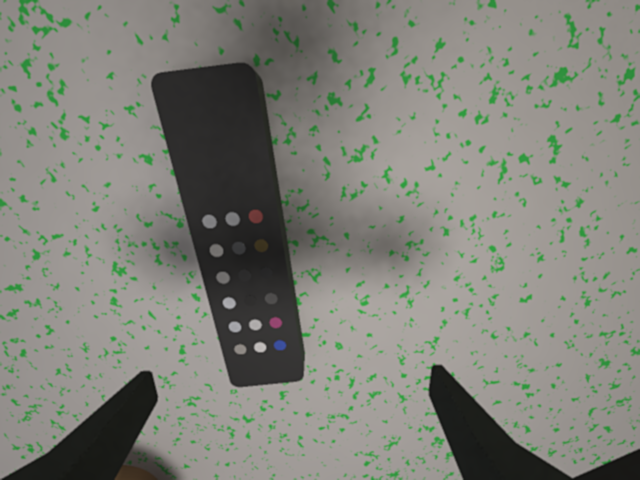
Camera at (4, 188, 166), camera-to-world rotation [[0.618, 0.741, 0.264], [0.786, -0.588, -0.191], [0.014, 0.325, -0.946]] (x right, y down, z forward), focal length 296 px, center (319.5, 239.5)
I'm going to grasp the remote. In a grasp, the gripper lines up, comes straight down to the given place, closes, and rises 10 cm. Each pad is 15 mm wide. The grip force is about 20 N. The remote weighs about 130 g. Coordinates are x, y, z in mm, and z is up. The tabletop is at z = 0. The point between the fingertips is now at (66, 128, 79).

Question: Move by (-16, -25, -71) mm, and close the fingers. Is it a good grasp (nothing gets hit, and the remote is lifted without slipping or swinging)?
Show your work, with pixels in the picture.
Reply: Open fingertips: (167, 295) and (338, 292)
Their height above the table: 8 mm
Way in: clear.
The fingers overlap it by 11 mm from their tips.
Width at the pads: 48 mm
Once gripped, the pads press on it about 5° from head-on.
Weight: about 130 g
Center of mass: (244, 248), 29 mm horizontally from the middle of where it's gripped
The pads can hold that.
Answer: Yes
